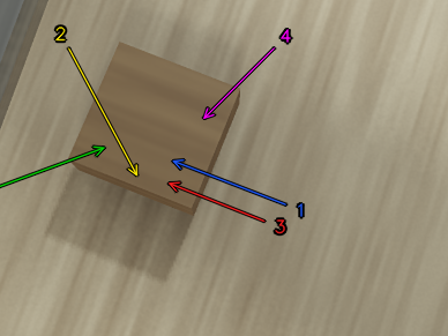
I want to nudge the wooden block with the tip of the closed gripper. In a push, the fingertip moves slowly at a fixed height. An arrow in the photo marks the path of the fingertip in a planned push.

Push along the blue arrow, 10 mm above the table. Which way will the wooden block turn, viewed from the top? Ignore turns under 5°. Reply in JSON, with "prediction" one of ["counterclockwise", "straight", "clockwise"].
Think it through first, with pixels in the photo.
The push goes from (285, 204) to (173, 161).
In the photo, it goes mostly left.
The center of mass is at (157, 130).
The push's line passes below the center of mass.
Pushing left, below the center of mass, turns it clockwise.
Answer: {"prediction": "clockwise"}
